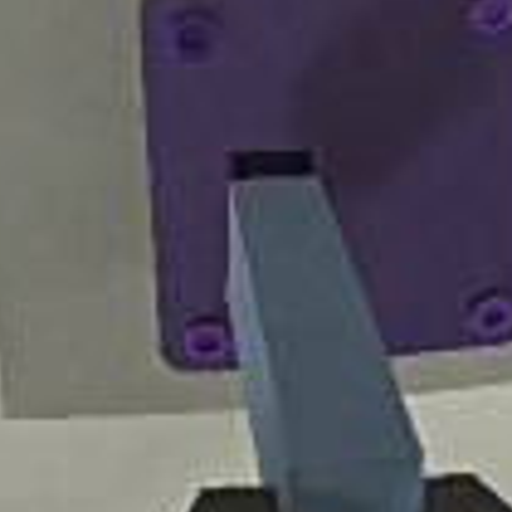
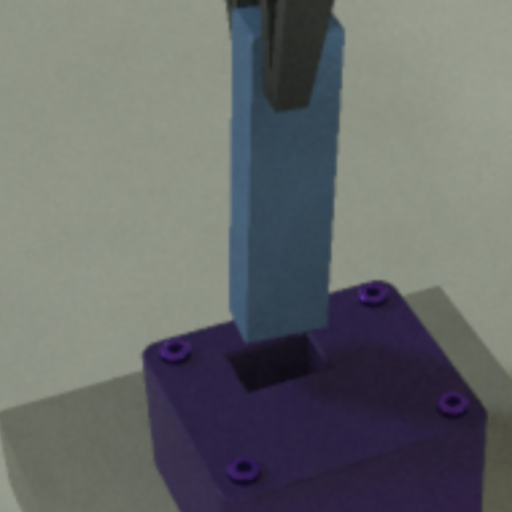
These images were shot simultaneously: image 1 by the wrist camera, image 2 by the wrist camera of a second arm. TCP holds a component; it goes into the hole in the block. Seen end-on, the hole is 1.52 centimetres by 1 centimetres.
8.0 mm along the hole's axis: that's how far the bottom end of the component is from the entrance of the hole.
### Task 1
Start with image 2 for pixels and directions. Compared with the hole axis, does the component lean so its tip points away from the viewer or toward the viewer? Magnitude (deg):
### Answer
away, 1°

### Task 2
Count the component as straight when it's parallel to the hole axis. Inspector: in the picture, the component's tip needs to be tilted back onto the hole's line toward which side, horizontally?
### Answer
Right

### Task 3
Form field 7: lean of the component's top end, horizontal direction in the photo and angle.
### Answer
Right, 4°

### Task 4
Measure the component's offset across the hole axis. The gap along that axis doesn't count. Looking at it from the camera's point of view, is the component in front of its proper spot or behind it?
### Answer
behind

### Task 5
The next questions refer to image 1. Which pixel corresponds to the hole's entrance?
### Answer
(280, 212)

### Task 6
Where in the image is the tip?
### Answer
(272, 238)

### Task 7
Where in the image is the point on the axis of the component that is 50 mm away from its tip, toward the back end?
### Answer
(336, 476)

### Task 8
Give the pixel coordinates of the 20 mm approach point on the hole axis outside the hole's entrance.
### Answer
(295, 295)

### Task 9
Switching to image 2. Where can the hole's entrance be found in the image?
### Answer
(278, 361)

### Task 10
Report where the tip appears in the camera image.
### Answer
(277, 319)

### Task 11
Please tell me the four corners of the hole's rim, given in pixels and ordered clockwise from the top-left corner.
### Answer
(227, 355), (307, 332), (329, 366), (248, 390)

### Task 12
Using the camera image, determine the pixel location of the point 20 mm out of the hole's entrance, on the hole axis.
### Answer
(273, 271)

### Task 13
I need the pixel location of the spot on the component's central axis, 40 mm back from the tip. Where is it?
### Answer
(284, 127)

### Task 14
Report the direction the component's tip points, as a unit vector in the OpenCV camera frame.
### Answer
[-0.11, 0.74, 0.67]

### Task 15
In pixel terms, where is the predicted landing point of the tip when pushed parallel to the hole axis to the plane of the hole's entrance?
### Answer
(279, 354)

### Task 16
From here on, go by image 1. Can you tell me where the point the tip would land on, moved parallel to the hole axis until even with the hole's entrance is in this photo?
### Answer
(267, 207)

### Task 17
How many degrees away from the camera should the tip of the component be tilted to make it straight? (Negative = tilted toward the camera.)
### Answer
-3°

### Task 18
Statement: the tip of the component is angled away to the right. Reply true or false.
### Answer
false

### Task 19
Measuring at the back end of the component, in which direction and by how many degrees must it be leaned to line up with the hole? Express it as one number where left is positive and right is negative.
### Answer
+2°

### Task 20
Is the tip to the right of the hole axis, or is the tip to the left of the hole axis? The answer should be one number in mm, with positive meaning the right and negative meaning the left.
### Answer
-1.3
